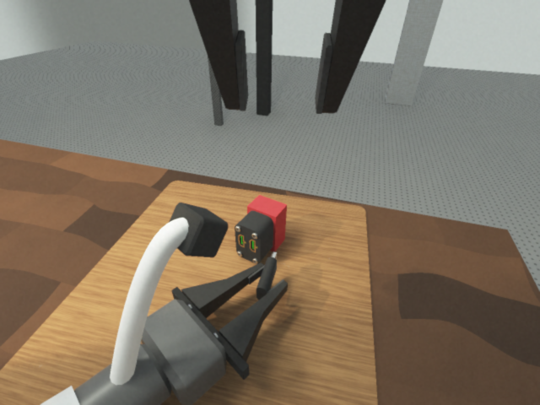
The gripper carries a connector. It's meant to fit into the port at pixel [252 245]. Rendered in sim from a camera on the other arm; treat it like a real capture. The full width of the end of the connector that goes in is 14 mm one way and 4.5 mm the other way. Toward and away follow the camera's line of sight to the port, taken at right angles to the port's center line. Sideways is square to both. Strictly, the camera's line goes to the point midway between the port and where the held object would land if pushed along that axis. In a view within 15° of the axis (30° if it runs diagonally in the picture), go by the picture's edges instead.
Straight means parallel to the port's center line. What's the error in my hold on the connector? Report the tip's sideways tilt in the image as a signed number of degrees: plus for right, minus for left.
-14°
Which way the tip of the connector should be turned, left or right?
It should be turned to the right.
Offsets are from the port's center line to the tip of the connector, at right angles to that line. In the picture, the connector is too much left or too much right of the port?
Too much right
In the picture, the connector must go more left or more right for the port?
More left
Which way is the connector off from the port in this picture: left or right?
right
